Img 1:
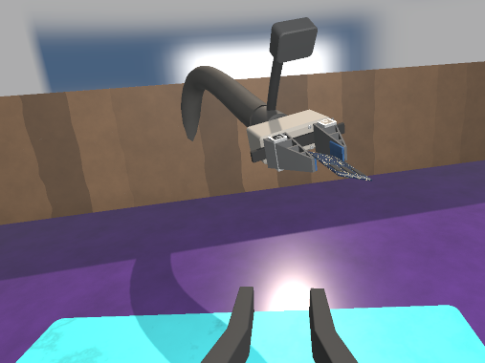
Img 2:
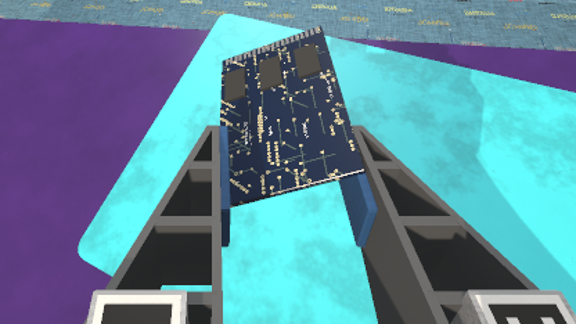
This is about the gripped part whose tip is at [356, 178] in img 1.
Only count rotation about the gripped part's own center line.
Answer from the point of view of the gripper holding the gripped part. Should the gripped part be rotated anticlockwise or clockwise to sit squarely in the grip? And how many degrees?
26.7° clockwise

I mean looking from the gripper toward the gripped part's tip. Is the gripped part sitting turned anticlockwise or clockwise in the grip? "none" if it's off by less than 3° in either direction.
anticlockwise
